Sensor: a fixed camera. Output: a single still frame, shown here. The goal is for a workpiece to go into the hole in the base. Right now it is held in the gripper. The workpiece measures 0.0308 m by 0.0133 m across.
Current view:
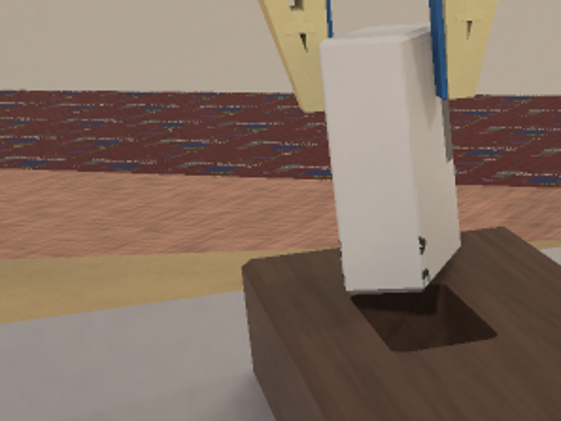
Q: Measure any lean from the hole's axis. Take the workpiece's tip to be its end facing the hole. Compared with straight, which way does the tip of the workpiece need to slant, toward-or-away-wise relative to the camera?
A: Away from the camera
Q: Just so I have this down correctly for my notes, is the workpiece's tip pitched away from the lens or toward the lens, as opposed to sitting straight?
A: Toward
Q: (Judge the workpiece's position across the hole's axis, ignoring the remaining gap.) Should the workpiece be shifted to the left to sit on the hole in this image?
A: No
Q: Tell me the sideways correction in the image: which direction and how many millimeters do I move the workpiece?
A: Right, 1.6 mm
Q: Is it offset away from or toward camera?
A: Away
